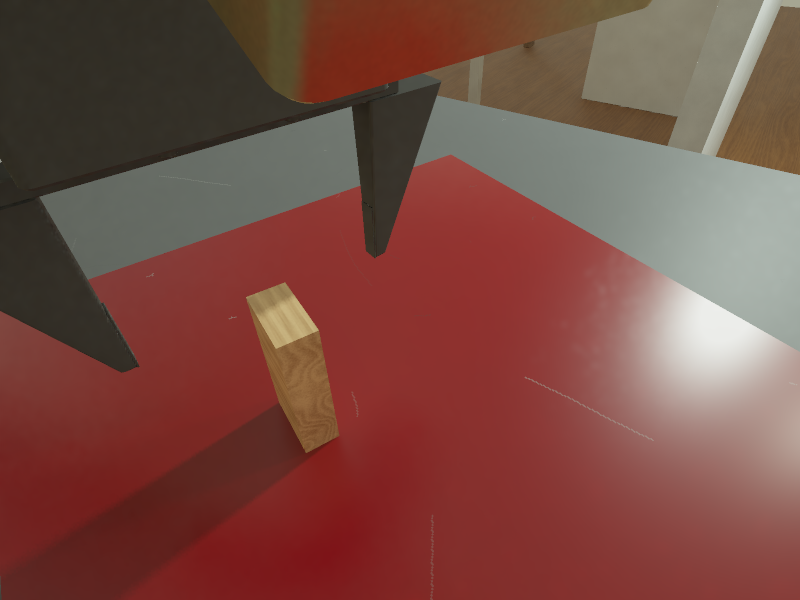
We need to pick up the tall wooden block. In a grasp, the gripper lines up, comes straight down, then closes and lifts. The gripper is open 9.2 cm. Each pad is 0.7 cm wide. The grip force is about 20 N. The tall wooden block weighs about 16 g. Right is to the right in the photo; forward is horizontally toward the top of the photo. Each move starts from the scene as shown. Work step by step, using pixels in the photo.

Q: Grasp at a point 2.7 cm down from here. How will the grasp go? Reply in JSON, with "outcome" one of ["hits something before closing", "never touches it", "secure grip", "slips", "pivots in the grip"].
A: Open fingertips: (165, 409) and (374, 303)
Their height above the table: 3.0 cm
Way in: clear.
The fingers overlap it by 3.2 cm from their tips.
Width at the pads: 1.4 cm
Once gripped, the pads press on it head-on.
Weight: about 16 g
Center of mass: (296, 371), 1.4 cm horizontally from the middle of where it's gripped
The pads can hold that.
Answer: {"outcome": "secure grip"}

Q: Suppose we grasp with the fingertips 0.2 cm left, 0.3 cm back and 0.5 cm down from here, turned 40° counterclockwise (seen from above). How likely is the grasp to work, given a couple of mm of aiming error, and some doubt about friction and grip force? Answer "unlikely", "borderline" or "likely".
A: Open fingertips: (196, 421) and (306, 245)
Their height above the table: 5.2 cm
Way in: clear.
The fingers overlap it by 1.0 cm from their tips.
They meet a corner or a slope.
That's too steep for friction to hold.
Answer: unlikely

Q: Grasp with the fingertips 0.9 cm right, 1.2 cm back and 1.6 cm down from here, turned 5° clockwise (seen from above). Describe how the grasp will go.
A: Open fingertips: (166, 411) and (399, 308)
Their height above the table: 4.1 cm
Way in: clear.
The fingers overlap it by 2.1 cm from their tips.
Width at the pads: 1.4 cm
Once gripped, the pads press on it head-on.
Weight: about 16 g
Center of mass: (296, 371), 0.1 cm horizontally from the middle of where it's gripped
The pads can hold that.
Answer: It's held firmly, and lifts cleanly.

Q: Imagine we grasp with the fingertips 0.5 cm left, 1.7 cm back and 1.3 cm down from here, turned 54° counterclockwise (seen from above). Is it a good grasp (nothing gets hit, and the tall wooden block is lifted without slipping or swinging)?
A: Open fingertips: (274, 279) and (217, 482)
Their height above the table: 4.4 cm
Way in: clear.
The fingers overlap it by 1.9 cm from their tips.
They meet a corner or a slope.
That's too steep for friction to hold.
Answer: No.

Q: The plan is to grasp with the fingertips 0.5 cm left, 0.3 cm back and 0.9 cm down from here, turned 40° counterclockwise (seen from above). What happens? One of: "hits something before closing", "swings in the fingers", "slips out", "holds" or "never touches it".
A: Open fingertips: (193, 430) and (302, 254)
Their height above the table: 4.7 cm
Way in: clear.
The fingers overlap it by 1.5 cm from their tips.
They meet a corner or a slope.
That's too steep for friction to hold.
Answer: slips out

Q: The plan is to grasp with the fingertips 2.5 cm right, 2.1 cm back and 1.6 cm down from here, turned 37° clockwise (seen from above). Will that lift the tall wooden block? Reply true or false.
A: Open fingertips: (205, 377) and (463, 372)
Their height above the table: 4.1 cm
Way in: clear.
The fingers overlap it by 2.1 cm from their tips.
They only catch its edge, so the first finger pushes it aside.
Answer: false
